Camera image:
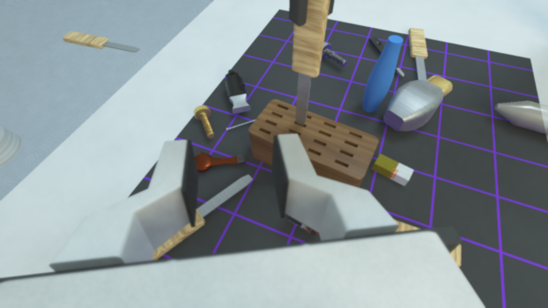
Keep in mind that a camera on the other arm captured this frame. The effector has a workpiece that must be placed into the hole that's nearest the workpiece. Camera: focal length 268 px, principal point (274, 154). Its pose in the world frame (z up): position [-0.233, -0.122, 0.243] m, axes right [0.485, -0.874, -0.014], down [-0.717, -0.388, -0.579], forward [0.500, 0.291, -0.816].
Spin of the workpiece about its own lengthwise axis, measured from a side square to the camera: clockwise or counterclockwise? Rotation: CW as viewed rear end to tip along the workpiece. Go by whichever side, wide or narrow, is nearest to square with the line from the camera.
Clockwise
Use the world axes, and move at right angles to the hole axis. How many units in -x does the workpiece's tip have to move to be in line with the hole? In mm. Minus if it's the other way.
-0.1
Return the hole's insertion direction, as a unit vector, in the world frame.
[0.00, 0.00, -1.00]
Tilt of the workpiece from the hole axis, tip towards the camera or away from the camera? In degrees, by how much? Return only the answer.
0°
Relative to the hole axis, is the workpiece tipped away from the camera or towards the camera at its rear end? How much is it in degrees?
0°
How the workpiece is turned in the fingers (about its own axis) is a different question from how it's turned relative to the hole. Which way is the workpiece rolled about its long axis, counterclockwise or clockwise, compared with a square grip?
Counterclockwise
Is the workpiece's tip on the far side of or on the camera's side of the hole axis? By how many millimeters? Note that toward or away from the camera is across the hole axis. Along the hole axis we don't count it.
0.0 mm
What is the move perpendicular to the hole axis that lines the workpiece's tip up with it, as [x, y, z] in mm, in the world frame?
[0.1, -0.1, 0.0]
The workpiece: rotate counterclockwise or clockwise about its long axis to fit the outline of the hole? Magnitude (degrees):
Hard to tell from this view: probably between 6° clockwise and 23° counterclockwise. A closer look or another angle would help.
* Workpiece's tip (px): (300, 123)
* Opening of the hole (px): (300, 123)
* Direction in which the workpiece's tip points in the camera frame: [0.01, 0.58, 0.82]
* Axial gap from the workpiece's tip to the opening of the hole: 0.2 mm
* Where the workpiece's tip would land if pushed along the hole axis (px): (300, 123)
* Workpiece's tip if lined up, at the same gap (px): (300, 123)
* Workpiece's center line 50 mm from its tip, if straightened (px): (304, 83)
